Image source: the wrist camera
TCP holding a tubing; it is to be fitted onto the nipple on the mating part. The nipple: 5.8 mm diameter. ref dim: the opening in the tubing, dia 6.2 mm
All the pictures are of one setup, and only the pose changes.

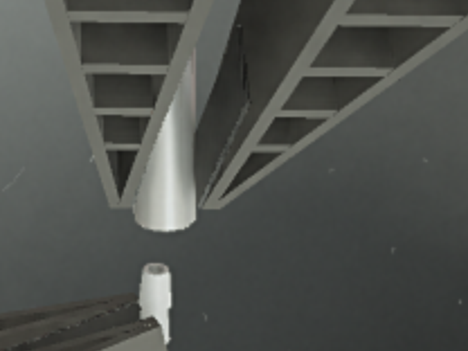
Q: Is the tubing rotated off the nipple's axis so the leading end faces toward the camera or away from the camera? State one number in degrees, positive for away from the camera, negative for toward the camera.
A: -1
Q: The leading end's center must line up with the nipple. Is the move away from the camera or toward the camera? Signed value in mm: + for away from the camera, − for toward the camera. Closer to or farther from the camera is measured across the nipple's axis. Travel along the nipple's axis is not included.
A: -0.9
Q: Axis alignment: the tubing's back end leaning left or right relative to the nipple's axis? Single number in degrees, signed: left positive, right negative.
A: 3
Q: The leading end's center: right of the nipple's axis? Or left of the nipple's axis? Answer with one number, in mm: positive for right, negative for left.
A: 1.1
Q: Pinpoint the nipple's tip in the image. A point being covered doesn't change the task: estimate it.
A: [156, 269]

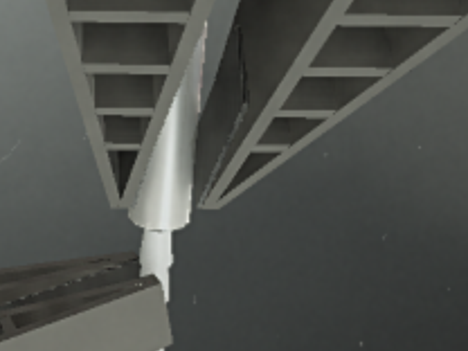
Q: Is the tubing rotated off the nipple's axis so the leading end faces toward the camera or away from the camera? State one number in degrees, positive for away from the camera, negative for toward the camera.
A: 0
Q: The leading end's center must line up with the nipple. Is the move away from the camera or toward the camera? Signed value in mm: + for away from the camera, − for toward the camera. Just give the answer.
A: 0.0
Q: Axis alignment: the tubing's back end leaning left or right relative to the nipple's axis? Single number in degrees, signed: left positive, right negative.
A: 0
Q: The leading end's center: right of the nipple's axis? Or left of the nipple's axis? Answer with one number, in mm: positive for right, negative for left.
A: 0.0
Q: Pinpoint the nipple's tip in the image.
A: [157, 226]

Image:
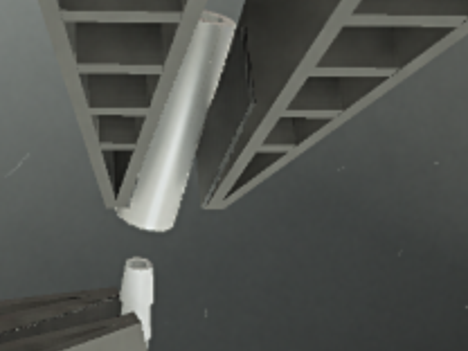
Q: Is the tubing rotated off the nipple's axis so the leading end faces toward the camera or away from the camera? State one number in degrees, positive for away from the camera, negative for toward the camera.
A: -2
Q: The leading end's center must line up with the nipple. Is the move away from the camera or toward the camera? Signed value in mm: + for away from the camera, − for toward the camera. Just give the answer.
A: -5.0
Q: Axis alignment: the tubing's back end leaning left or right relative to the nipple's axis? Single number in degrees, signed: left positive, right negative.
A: -12
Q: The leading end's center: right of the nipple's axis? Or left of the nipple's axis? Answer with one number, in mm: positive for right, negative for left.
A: 0.2
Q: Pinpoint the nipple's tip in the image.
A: [138, 264]

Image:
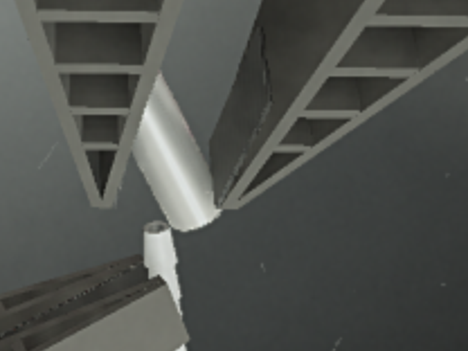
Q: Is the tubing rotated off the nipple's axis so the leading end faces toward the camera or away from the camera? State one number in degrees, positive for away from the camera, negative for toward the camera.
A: 3
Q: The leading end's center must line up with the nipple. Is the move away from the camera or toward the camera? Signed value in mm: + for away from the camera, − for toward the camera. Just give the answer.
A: -0.9
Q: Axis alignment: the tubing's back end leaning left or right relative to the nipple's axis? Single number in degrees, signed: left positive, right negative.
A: 19
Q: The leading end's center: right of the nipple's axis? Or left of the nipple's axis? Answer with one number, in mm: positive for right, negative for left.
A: 7.4
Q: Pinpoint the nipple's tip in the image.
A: [156, 227]

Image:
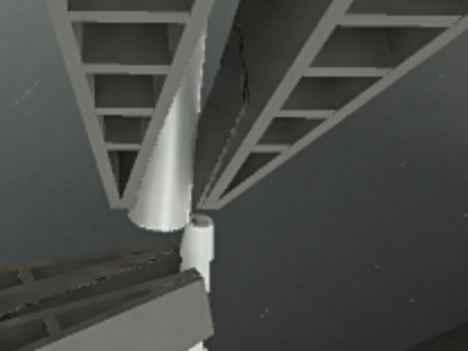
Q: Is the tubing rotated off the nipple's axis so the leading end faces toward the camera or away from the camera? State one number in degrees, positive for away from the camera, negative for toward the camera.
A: -6
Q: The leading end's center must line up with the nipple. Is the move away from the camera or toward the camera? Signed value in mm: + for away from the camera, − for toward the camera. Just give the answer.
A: 1.4
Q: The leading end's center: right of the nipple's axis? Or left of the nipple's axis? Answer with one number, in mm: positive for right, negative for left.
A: -7.1
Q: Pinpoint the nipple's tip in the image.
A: [199, 221]

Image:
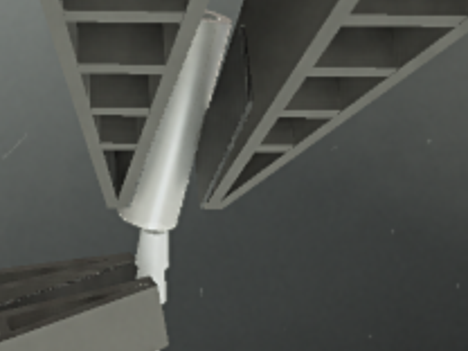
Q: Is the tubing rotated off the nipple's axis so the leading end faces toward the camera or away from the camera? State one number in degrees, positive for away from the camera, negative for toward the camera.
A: -4
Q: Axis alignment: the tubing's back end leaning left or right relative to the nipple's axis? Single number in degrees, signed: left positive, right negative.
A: -10
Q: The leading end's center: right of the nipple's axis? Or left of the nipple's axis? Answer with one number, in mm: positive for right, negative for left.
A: -1.6
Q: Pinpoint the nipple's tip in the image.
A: [154, 228]

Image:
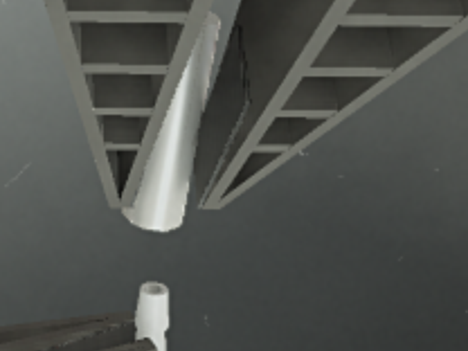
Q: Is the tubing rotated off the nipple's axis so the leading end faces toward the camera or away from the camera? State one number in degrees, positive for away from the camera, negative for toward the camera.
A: 2
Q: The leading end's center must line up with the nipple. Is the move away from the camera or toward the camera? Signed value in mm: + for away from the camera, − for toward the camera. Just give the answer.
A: -8.7
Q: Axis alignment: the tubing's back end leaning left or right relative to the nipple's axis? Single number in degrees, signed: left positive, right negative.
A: -5
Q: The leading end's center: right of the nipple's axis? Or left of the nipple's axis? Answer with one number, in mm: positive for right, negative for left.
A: -1.3
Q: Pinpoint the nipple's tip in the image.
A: [154, 288]

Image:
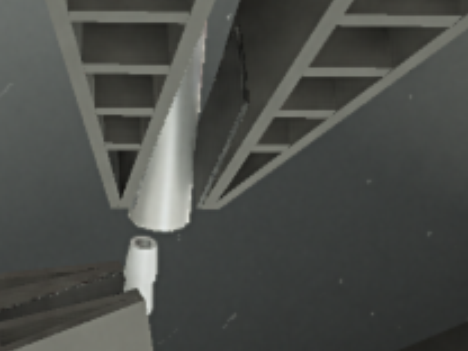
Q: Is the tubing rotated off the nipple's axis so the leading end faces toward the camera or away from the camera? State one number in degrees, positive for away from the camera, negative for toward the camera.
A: -6
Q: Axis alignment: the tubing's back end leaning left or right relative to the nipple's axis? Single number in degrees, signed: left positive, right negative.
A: 3
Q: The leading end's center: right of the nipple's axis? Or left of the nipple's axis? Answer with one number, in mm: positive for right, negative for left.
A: 2.0
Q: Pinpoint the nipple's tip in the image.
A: [143, 243]
